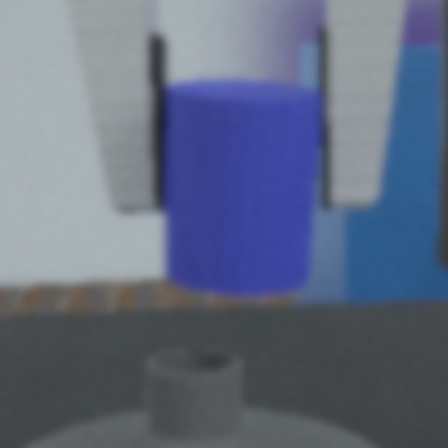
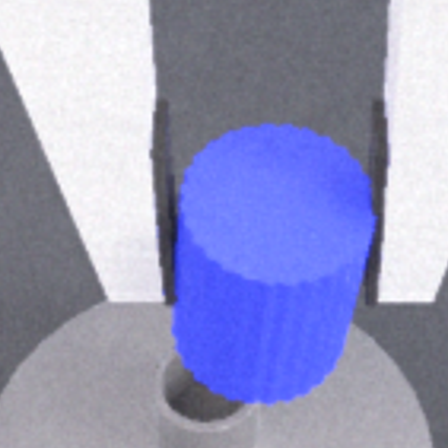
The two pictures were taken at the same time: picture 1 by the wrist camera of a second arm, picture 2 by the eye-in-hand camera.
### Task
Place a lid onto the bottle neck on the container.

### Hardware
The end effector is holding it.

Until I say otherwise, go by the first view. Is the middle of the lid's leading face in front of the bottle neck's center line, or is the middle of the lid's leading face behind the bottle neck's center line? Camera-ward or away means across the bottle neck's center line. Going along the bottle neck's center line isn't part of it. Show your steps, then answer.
The first view: bottom at (236, 273), bottle neck at (193, 361)
The second view: bottom at (258, 327), bottle neck at (206, 383)
Let g be the gap along the axis, d the offset away from the first view's camera, and s the offset to the right in the first view
s ≈ 6.1 mm
In the first view it looks 12.0 mm out along the axis: 0.96 g + 0.29 d - 0.01 s = 12.0
In the second view it looks 6.4 mm out along the axis: 0.55 g + 0.83 d + 0.05 s = 6.4
Solving: g = 12.9 mm, d = -1.2 mm
Answer: In front

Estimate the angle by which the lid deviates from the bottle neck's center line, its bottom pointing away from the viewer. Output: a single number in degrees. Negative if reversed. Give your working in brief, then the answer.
If it were straight, the lid would be seen about 78° from end-on
It's seen about 72° from end-on
Its tail end leans 78 - 72 = 6° toward the viewer, so its bottom points away from the viewer
Answer: 6
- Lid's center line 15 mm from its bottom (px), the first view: (241, 166)
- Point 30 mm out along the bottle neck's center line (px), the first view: (189, 149)
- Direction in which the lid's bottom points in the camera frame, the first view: [-0.06, 0.91, 0.41]
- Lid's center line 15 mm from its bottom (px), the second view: (269, 257)
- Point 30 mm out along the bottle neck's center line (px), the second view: (203, 230)
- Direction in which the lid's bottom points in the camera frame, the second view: [-0.09, 0.55, 0.83]
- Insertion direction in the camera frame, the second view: [-0.03, 0.63, 0.78]
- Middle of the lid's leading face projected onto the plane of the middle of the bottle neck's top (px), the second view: (257, 388)
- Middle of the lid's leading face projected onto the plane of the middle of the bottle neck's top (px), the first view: (237, 363)
